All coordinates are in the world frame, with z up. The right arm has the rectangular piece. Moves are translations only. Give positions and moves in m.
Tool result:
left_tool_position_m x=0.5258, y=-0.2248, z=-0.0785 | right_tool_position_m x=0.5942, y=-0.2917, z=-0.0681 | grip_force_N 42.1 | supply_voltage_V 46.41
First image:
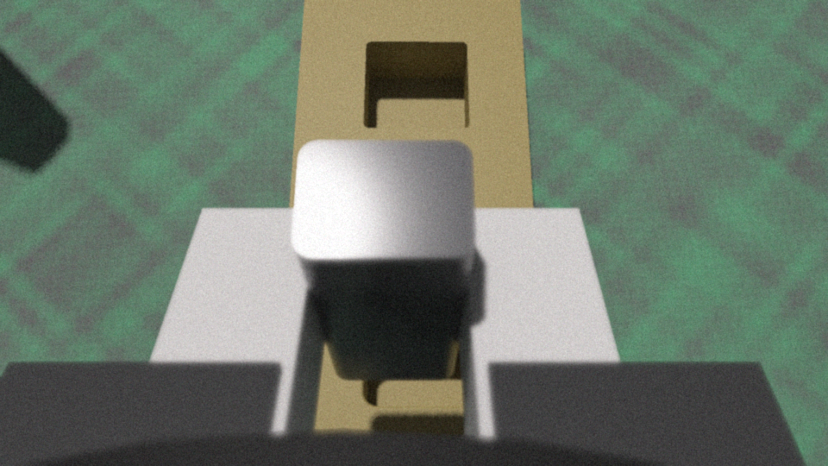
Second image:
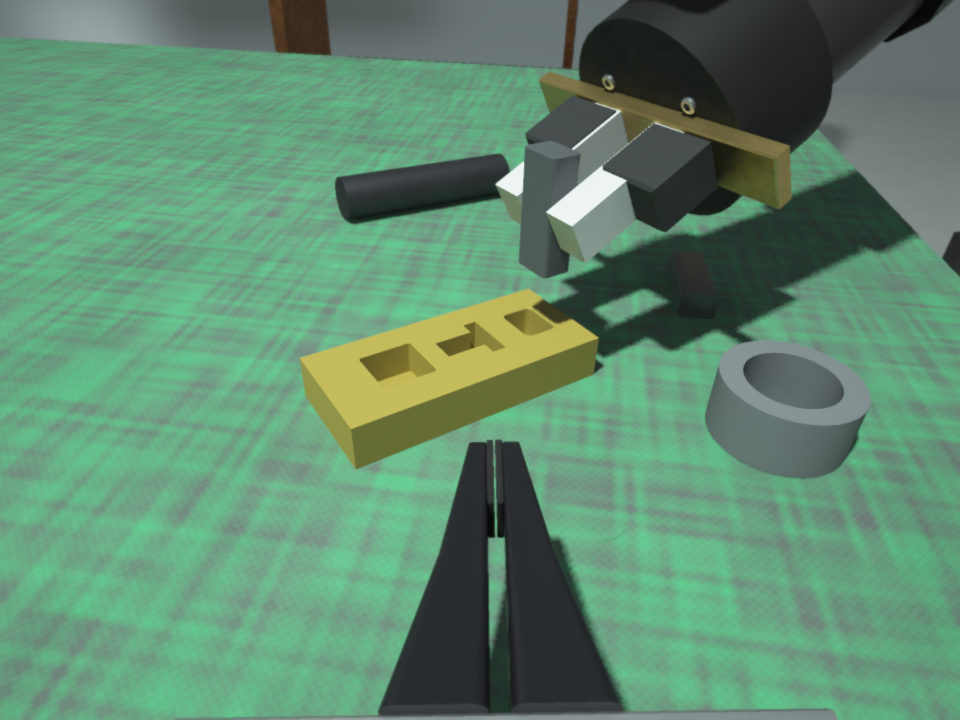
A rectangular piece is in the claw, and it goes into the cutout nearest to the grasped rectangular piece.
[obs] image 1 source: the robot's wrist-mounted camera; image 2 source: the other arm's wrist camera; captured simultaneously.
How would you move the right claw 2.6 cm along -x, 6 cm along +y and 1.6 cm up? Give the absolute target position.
x=0.5682, y=-0.2317, z=-0.0521
